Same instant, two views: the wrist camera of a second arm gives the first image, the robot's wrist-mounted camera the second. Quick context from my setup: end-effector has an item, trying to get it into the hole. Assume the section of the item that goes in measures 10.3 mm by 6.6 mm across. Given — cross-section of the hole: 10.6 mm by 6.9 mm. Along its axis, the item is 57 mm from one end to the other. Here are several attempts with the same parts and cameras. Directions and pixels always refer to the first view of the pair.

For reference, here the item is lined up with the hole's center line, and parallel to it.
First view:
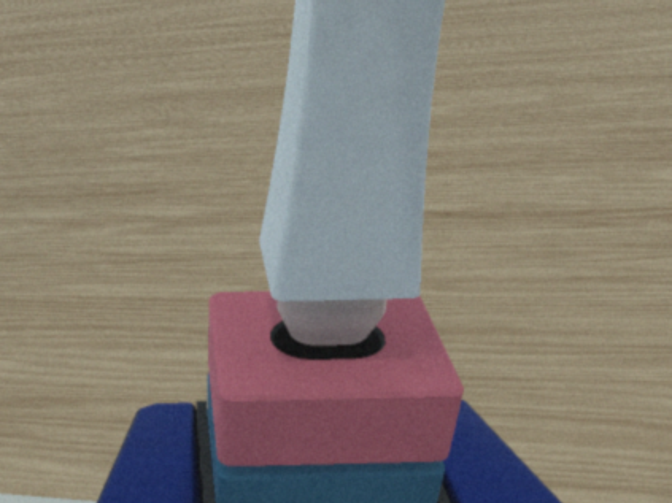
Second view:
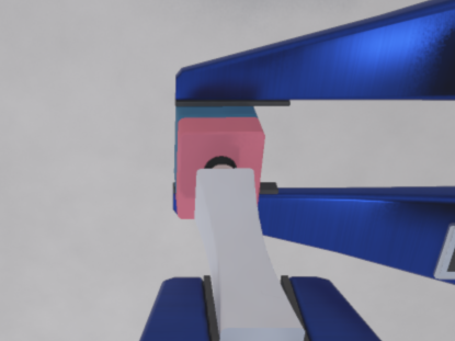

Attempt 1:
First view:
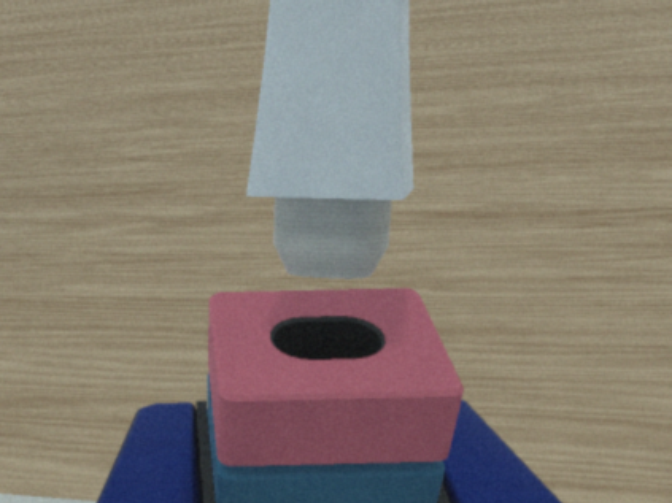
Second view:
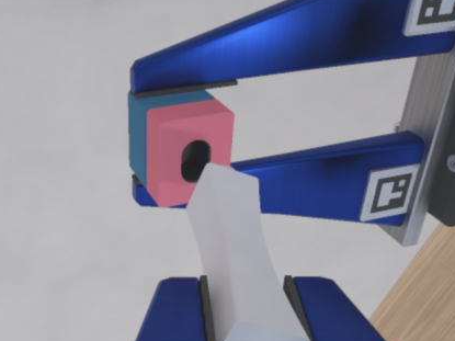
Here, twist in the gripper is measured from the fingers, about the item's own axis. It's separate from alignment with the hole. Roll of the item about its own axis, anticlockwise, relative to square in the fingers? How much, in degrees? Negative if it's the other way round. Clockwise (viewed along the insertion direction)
-20
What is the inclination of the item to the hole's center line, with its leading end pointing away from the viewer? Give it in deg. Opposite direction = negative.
-20
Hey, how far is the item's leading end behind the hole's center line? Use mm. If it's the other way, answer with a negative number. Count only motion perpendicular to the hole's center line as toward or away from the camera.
-2
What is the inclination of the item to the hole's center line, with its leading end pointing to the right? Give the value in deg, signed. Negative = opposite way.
+4
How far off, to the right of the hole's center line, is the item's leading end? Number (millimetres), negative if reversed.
-1
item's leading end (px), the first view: (328, 273)
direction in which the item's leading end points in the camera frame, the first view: [0.01, 0.96, 0.29]

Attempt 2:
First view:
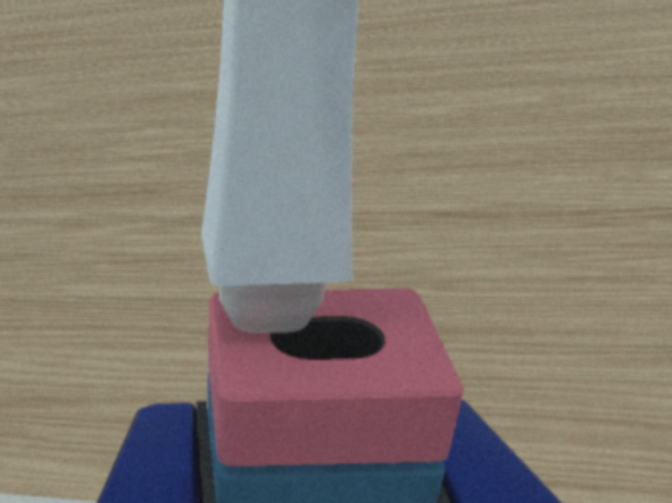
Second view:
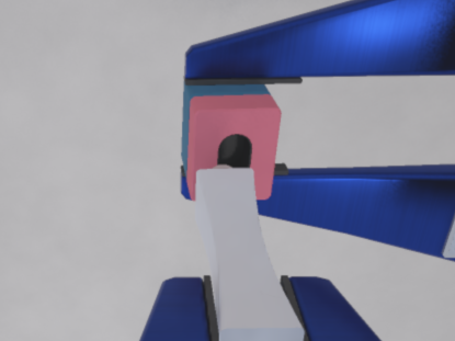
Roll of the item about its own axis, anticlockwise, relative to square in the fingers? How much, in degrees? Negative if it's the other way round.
+1
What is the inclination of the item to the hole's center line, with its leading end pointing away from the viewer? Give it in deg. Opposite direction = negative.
-3
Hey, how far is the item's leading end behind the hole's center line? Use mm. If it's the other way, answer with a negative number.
+2
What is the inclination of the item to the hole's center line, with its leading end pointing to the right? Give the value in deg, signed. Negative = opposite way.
+1
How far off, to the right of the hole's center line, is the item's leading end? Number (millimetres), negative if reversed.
-6
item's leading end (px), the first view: (269, 320)
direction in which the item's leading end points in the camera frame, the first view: [0.02, 0.83, 0.56]
